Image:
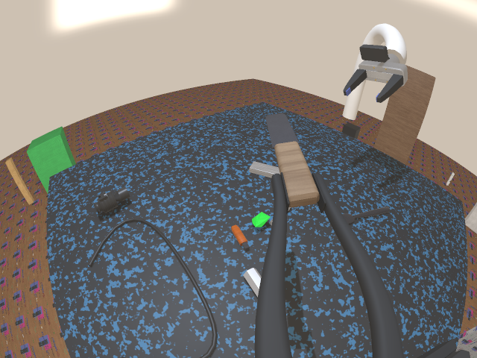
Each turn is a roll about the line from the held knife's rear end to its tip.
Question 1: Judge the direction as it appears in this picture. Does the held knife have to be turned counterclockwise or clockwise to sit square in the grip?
Clockwise
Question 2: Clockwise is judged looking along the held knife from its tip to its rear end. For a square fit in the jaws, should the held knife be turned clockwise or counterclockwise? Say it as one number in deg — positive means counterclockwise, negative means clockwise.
12
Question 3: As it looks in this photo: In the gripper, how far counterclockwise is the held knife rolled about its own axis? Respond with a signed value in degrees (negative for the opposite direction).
12
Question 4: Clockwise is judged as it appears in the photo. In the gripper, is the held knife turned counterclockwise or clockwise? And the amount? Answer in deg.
12° counterclockwise
